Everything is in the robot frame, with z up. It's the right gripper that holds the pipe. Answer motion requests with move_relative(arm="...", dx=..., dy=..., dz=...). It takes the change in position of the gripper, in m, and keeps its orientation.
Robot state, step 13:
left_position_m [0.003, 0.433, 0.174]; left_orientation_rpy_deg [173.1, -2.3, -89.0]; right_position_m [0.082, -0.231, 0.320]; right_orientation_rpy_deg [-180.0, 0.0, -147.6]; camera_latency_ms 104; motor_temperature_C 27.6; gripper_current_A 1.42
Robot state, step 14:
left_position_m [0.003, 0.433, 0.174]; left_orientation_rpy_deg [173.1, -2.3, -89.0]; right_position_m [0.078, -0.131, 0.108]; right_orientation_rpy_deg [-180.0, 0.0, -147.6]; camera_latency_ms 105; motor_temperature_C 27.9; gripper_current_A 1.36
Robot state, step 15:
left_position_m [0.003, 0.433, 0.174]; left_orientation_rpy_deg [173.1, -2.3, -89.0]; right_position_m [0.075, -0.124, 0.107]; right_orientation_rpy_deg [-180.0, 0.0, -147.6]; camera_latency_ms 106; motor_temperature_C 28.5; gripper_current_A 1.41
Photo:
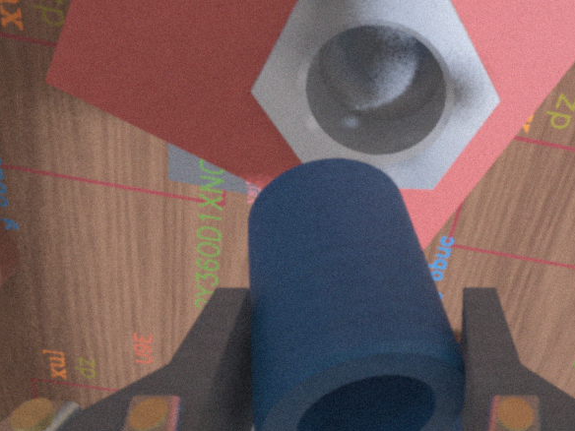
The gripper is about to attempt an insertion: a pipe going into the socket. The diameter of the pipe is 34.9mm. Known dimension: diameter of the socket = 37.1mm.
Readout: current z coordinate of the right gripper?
0.107
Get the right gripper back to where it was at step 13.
move_relative(arm="right", dx=0.007, dy=-0.107, dz=0.213)
